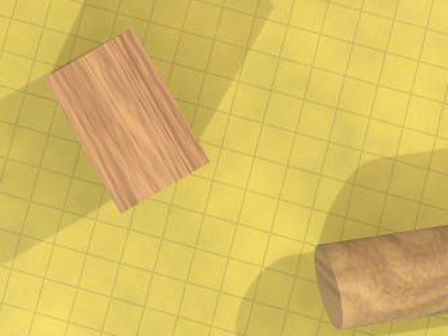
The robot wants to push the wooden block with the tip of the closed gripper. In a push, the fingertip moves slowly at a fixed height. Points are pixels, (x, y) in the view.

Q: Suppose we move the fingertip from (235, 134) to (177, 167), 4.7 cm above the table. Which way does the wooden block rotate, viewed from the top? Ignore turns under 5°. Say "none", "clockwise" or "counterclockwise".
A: clockwise

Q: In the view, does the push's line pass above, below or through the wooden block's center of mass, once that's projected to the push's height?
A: Below it

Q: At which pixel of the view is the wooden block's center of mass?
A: (124, 115)
